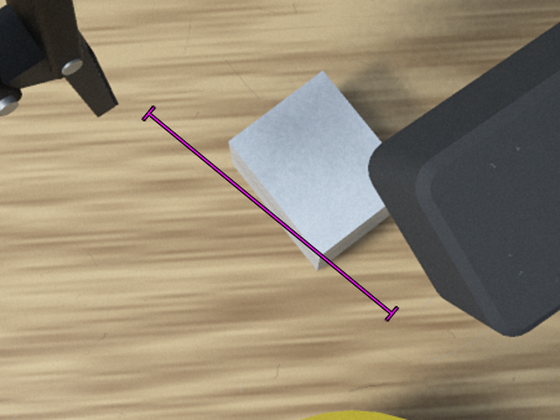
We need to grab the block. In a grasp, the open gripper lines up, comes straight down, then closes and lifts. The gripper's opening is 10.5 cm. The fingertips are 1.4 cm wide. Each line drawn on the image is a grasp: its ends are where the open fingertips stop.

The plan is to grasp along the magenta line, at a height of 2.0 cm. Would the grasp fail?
Yes.
